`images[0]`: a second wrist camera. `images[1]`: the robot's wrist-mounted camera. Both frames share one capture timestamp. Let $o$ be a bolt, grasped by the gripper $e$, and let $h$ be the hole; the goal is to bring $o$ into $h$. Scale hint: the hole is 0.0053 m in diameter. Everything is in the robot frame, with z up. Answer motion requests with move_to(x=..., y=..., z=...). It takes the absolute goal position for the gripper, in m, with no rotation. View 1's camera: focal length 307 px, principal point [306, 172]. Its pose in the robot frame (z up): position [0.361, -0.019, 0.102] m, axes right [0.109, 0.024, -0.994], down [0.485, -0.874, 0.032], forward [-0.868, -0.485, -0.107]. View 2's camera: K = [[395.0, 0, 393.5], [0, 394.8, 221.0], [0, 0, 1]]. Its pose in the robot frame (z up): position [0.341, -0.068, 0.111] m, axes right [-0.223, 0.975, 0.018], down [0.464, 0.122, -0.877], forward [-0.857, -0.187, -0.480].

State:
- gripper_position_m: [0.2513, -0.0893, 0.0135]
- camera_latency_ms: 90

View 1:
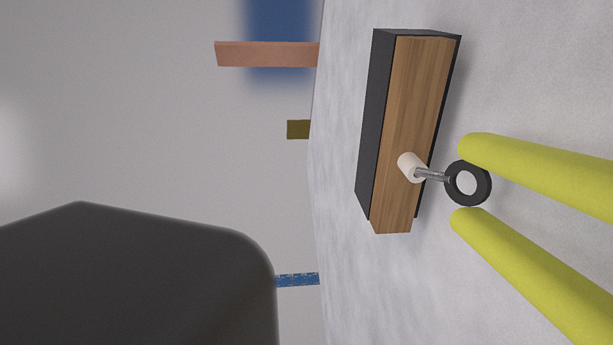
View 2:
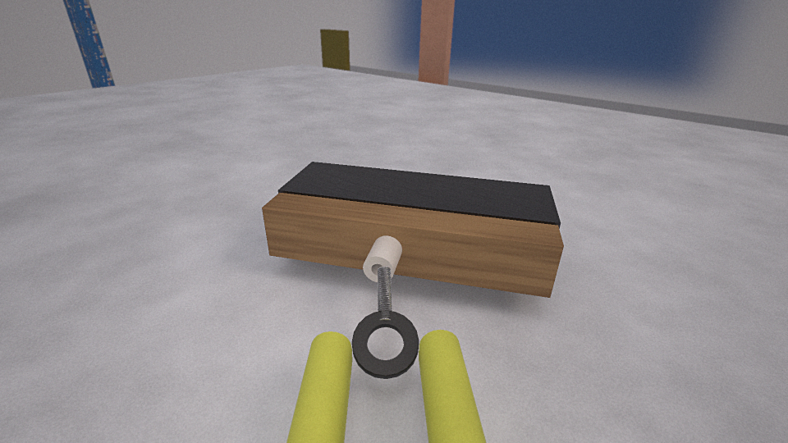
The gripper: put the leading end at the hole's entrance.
move_to(x=0.2501, y=-0.0919, z=0.0120)
